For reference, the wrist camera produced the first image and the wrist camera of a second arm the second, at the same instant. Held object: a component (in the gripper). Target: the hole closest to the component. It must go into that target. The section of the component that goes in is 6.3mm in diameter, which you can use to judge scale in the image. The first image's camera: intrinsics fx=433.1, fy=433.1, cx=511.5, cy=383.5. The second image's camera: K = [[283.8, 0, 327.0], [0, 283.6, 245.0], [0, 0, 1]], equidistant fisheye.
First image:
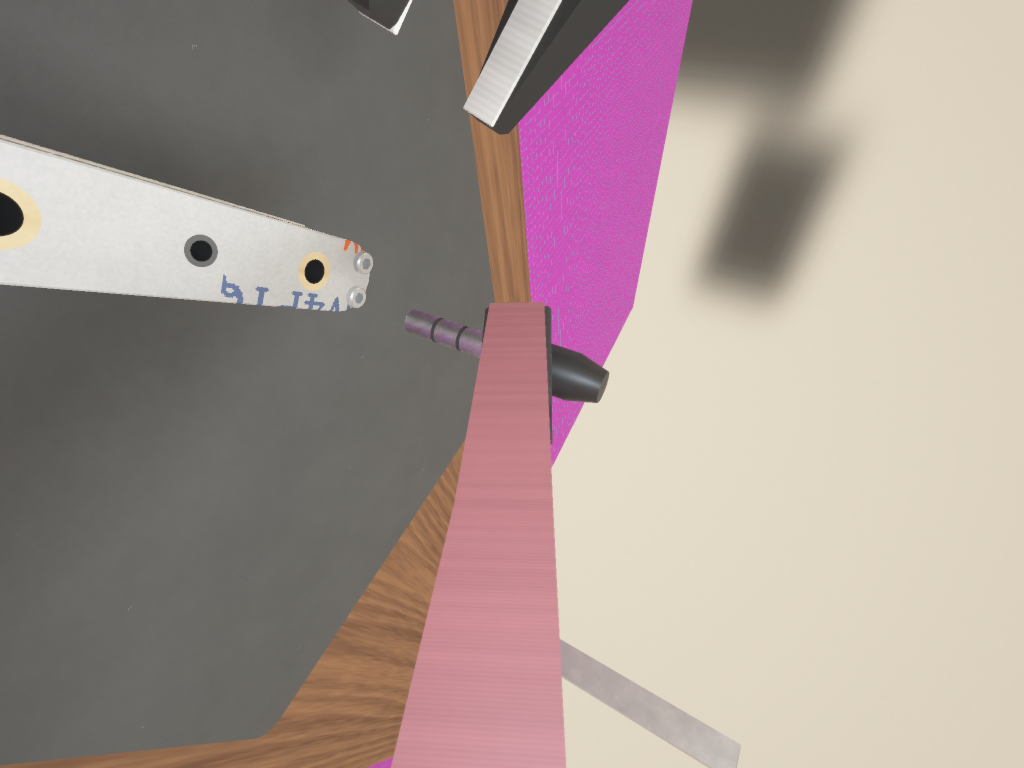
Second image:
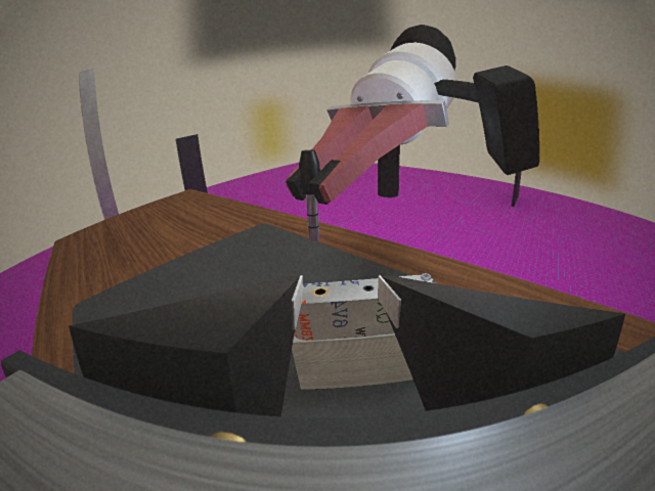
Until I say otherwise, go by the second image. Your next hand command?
Shift the component 4 mm toward the viewer. Then slide it straight in.
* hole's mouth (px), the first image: (314, 271)
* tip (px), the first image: (410, 320)
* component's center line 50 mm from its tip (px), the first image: (589, 382)
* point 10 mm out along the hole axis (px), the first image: (340, 280)
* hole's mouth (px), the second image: (320, 291)
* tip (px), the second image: (314, 240)
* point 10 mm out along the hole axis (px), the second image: (319, 278)
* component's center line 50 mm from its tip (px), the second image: (308, 156)
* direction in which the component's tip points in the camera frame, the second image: [0.05, 0.89, 0.45]
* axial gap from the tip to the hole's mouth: 35 mm
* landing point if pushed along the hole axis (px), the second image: (319, 288)
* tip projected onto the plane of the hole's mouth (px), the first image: (314, 285)
